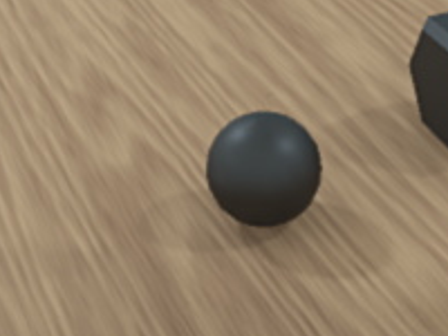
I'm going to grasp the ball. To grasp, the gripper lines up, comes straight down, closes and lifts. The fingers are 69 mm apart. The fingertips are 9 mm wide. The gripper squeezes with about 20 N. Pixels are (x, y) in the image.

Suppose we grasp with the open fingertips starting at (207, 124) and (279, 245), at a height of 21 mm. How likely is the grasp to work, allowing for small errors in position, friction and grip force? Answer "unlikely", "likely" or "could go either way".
could go either way
